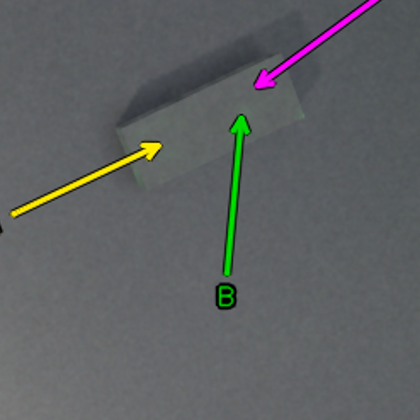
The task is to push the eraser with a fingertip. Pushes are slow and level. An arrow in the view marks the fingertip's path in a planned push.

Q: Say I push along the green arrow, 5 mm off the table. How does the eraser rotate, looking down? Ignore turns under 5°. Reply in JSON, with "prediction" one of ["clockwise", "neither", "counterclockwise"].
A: {"prediction": "counterclockwise"}
